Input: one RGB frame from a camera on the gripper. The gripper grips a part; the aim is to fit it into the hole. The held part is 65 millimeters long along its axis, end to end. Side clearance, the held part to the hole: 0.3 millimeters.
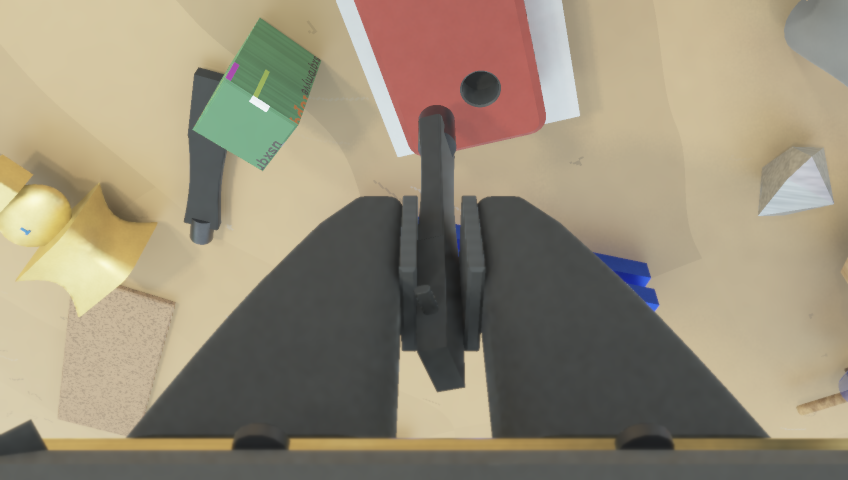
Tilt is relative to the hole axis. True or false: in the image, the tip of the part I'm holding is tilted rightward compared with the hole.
False

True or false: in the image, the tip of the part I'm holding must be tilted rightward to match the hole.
True

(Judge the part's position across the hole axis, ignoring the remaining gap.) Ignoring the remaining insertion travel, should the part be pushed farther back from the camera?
No.

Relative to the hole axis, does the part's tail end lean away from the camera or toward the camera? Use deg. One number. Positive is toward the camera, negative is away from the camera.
0

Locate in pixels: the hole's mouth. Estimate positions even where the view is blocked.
[480, 89]

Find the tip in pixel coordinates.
[436, 119]

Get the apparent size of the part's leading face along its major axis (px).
36

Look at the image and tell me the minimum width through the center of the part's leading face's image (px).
31

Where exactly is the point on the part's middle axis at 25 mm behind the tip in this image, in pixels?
[438, 192]

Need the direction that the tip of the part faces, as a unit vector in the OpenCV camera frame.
[0.00, -0.68, 0.74]

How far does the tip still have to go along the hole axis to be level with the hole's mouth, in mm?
10.2 mm

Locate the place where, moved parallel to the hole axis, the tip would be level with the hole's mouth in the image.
[437, 95]

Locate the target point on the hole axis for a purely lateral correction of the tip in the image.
[481, 113]
